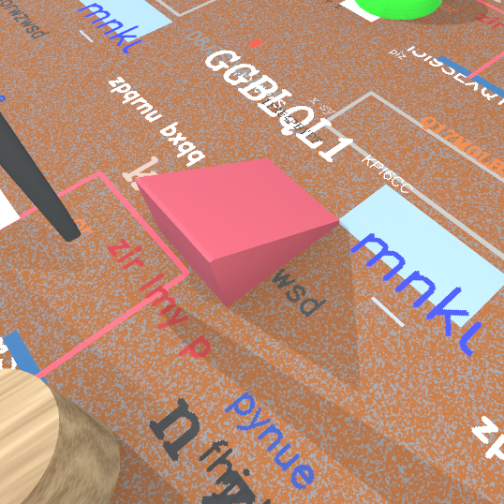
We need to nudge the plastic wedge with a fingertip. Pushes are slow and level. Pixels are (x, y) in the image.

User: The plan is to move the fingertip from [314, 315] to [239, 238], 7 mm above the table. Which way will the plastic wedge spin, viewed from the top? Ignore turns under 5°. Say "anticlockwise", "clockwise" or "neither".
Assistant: neither
